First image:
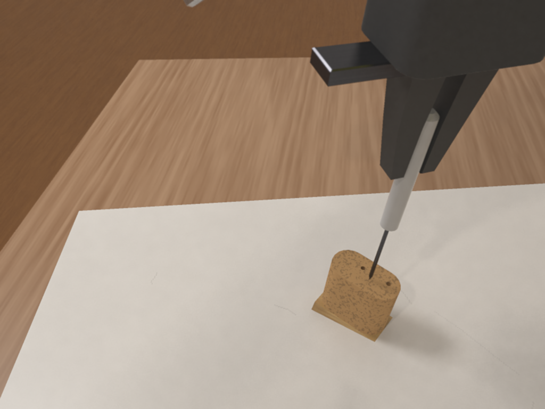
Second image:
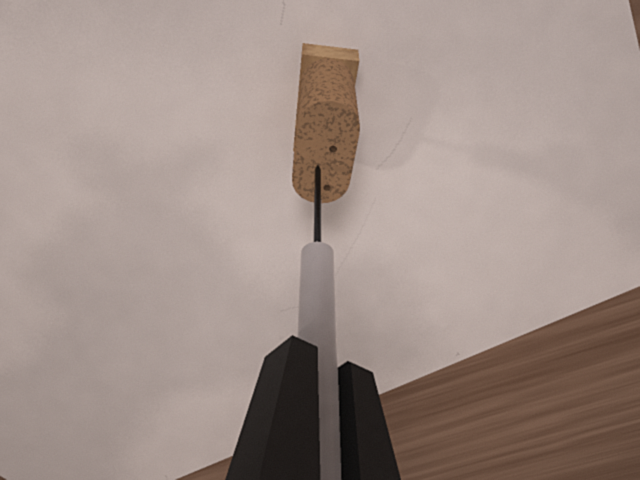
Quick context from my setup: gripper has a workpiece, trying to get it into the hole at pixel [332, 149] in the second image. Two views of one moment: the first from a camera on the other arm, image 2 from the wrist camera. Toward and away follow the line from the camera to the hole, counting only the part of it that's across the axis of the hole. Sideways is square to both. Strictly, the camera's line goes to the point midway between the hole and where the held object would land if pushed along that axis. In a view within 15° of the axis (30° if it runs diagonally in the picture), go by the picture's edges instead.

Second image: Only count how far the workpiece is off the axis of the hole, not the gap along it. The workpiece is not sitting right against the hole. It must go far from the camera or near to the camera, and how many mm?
Near to the camera, by 5 mm.

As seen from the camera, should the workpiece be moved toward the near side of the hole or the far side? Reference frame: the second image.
near

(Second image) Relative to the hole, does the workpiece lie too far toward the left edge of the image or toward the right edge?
It lies too far toward the left edge.

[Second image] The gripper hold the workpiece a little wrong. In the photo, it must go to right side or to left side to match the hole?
Right side

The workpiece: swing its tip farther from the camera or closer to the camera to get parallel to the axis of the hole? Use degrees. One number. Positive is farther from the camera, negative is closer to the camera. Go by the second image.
0.0
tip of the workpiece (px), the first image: x=369, y=279
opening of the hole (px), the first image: x=363, y=268
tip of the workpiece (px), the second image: x=317, y=164
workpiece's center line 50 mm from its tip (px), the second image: x=317, y=285
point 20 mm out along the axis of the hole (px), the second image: x=334, y=188
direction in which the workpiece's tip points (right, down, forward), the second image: [0.00, -0.68, 0.74]
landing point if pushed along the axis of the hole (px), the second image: x=317, y=164
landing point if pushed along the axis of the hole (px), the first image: x=369, y=279
